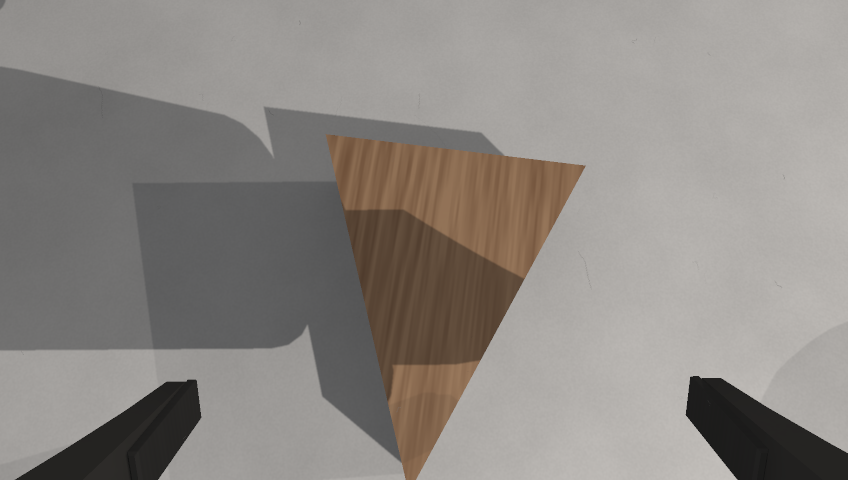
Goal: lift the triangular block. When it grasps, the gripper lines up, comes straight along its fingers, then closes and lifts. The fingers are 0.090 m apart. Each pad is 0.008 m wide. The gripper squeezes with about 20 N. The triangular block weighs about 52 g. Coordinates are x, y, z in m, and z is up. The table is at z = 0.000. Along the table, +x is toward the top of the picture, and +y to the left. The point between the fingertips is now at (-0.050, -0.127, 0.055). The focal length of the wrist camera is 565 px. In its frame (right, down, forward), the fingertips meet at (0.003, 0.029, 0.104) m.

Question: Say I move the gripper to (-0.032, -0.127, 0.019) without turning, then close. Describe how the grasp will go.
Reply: It's held firmly, and lifts cleanly.

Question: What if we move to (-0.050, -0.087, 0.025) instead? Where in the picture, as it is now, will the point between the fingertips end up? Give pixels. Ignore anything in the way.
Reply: (269, 396)

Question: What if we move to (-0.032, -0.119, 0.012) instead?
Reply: (407, 328)

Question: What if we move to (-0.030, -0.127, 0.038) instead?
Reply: (440, 302)

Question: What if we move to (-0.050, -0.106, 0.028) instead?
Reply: (347, 396)
